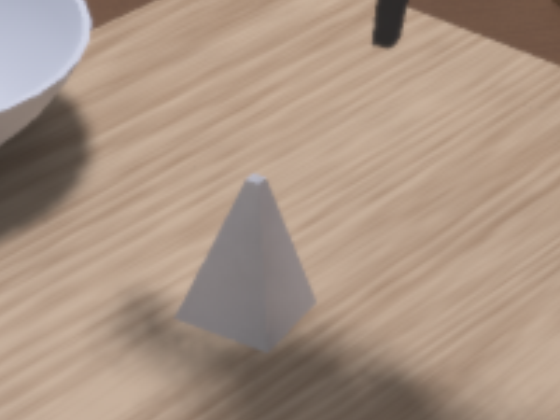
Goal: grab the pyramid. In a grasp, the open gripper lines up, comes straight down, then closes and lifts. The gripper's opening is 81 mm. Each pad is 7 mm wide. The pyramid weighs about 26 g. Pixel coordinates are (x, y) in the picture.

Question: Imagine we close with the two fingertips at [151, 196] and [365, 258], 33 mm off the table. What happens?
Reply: It's held firmly, and lifts cleanly.
